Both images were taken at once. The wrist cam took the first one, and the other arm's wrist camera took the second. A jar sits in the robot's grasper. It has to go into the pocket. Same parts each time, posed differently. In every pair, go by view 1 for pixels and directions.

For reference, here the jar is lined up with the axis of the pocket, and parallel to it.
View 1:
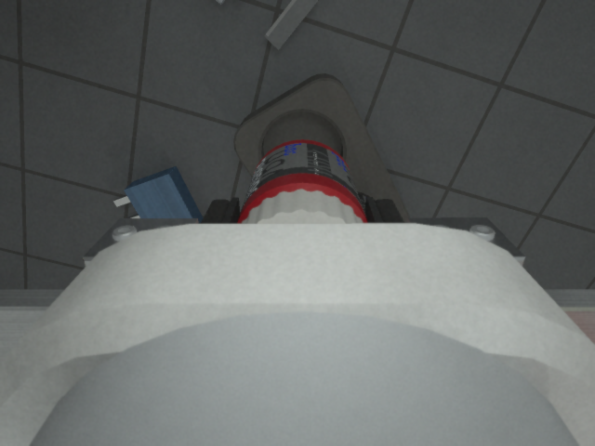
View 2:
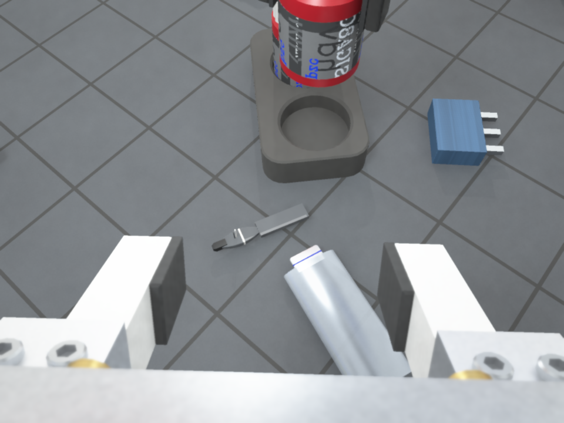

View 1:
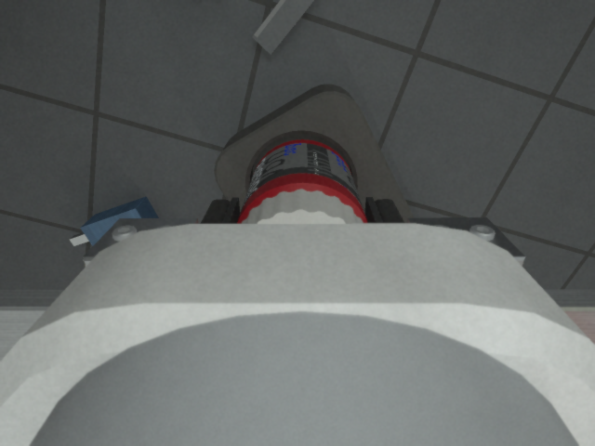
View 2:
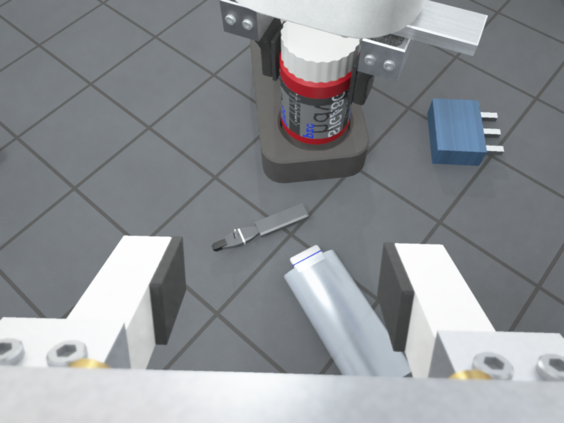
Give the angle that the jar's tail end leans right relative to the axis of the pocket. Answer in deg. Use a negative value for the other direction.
0
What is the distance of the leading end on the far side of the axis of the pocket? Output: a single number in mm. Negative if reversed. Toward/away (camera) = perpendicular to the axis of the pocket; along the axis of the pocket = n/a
0
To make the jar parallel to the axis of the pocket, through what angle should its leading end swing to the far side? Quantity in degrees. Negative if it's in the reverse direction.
0
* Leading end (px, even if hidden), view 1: (302, 187)
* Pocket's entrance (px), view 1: (301, 186)
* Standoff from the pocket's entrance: 0 mm

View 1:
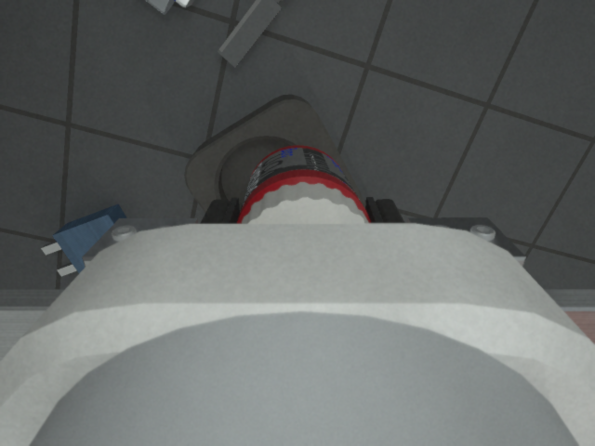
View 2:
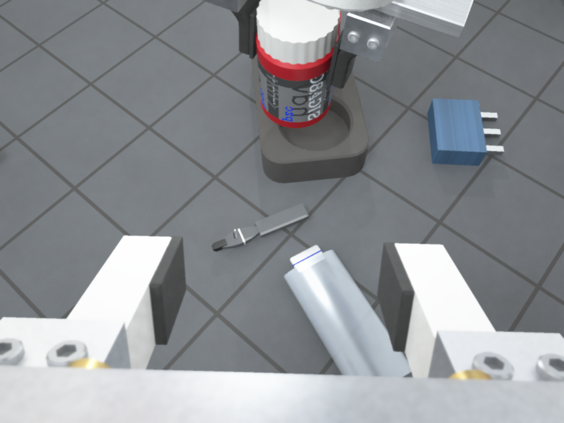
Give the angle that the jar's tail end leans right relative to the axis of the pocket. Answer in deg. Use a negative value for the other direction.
-1
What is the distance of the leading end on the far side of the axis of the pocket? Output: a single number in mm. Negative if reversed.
0
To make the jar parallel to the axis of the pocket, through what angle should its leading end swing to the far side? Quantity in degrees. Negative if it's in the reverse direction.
-2
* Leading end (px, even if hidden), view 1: (297, 194)
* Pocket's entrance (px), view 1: (267, 188)
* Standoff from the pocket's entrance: 11 mm

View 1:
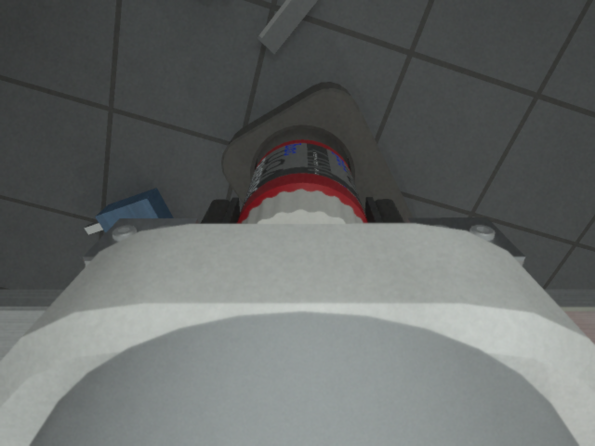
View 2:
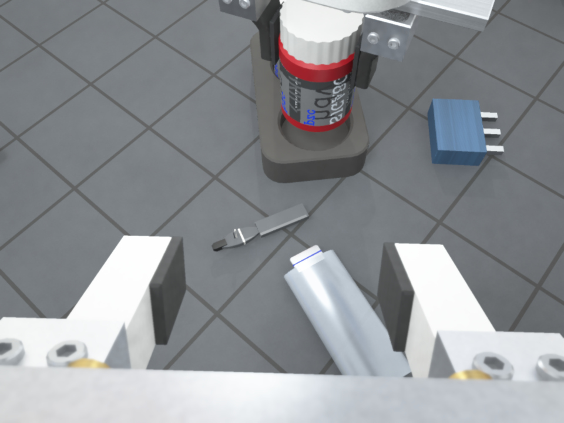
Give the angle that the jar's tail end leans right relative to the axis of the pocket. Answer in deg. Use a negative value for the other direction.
0
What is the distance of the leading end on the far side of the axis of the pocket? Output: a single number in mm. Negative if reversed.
0
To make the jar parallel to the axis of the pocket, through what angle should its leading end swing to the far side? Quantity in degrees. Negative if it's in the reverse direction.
0
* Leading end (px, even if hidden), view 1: (302, 187)
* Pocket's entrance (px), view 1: (302, 177)
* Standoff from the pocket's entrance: 11 mm
